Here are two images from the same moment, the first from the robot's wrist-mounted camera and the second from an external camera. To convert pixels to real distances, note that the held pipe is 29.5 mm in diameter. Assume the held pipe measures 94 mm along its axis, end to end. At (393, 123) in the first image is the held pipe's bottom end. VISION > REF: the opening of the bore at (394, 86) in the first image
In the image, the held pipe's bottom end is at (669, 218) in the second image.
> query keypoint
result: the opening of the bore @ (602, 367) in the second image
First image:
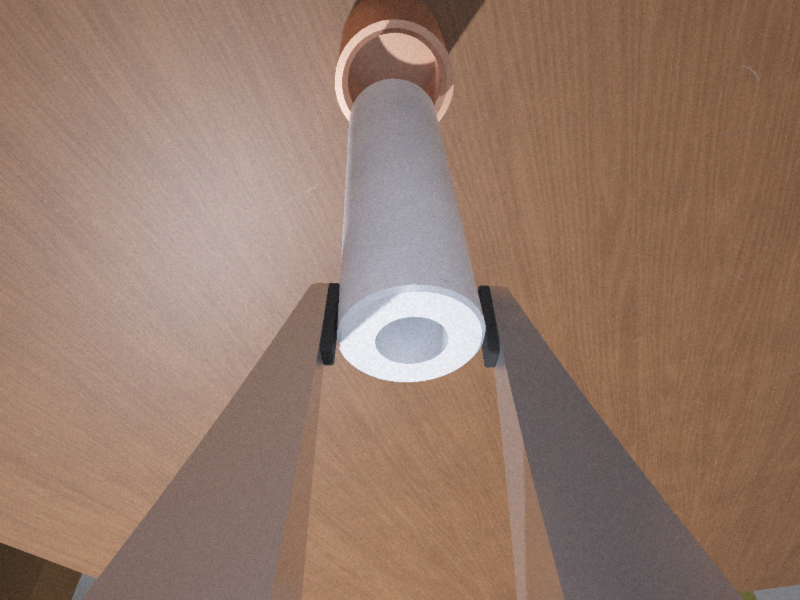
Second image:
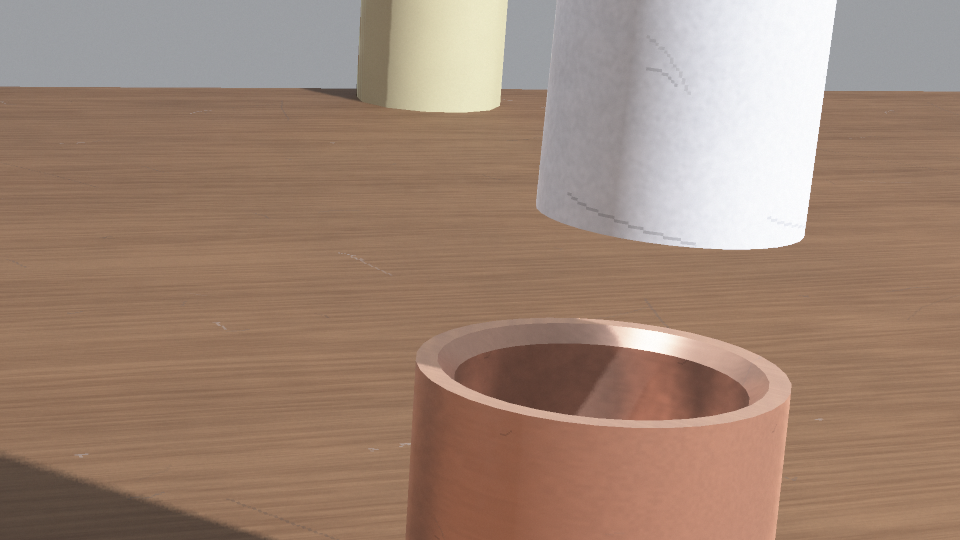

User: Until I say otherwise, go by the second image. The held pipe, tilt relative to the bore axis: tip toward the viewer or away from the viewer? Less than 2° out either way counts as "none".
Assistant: none
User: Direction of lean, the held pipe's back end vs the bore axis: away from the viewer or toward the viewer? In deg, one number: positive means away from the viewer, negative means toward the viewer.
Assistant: 1
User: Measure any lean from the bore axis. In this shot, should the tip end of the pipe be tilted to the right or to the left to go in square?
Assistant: It should be tilted to the right.
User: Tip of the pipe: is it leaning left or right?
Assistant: Left.
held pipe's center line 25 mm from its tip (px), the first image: (396, 161)
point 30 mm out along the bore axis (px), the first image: (398, 122)
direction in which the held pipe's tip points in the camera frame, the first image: [-0.05, -0.71, 0.70]
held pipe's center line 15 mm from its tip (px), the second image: (685, 82)
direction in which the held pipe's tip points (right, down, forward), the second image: [-0.09, 0.97, 0.23]
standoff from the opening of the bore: 17.7 mm
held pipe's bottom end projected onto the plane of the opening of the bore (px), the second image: (655, 372)
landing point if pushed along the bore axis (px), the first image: (391, 103)
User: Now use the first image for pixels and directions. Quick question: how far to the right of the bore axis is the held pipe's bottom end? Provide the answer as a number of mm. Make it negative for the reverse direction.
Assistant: -1.6
